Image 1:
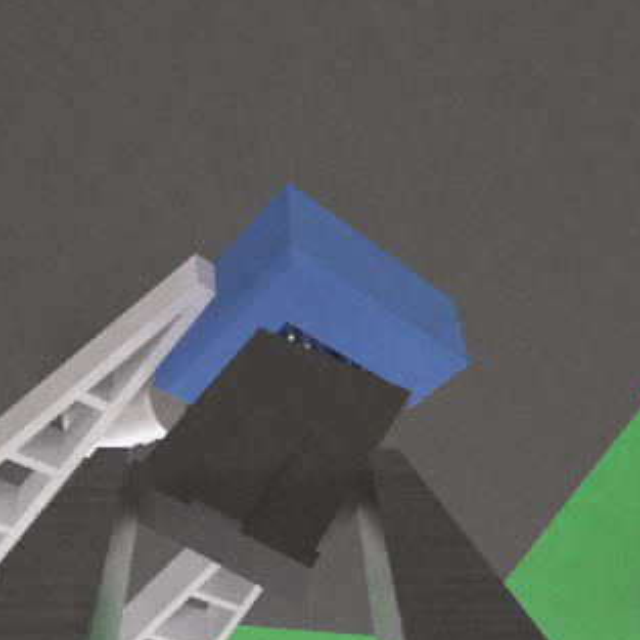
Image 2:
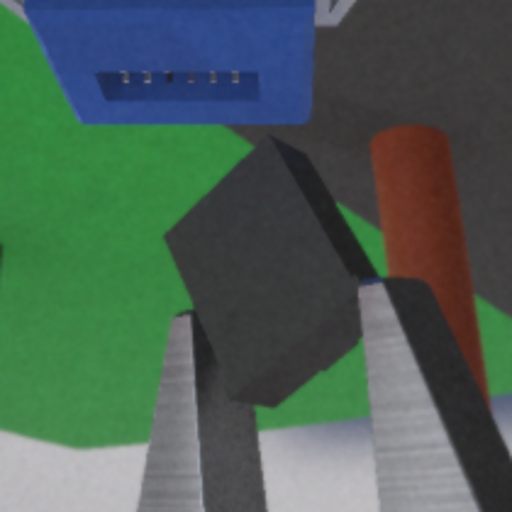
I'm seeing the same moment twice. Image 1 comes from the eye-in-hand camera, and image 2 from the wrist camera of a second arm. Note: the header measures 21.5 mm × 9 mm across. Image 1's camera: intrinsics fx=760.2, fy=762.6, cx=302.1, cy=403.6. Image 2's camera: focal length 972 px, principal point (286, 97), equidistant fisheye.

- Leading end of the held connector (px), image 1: (331, 380)
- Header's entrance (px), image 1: (324, 373)
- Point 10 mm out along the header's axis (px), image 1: (328, 424)
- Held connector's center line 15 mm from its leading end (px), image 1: (272, 462)
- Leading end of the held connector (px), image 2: (233, 193)
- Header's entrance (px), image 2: (178, 87)
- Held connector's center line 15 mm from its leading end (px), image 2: (276, 276)
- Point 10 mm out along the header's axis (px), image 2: (175, 156)
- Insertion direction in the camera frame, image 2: [0.00, -0.91, 0.42]
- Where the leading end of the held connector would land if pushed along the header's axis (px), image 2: (235, 112)
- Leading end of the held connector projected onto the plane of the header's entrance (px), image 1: (325, 316)

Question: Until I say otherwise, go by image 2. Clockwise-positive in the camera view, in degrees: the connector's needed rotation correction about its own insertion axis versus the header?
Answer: 36°

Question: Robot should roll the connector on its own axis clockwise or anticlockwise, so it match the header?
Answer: clockwise

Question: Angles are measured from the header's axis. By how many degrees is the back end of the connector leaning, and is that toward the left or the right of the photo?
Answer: 21°, toward the right.

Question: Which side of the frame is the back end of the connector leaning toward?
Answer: Right

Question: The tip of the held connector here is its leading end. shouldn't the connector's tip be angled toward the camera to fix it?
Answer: yes

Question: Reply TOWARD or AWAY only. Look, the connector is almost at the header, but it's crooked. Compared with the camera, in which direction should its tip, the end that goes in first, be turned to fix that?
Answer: TOWARD

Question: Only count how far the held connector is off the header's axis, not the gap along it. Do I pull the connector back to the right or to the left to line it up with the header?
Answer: left

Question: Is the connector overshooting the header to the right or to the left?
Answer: right

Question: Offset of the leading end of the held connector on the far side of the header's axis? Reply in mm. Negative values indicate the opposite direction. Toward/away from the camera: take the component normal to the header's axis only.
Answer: 7.7

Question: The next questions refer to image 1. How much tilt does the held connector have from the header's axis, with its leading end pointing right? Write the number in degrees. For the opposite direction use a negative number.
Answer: 31

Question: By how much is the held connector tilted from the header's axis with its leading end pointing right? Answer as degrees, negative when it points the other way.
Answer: 31
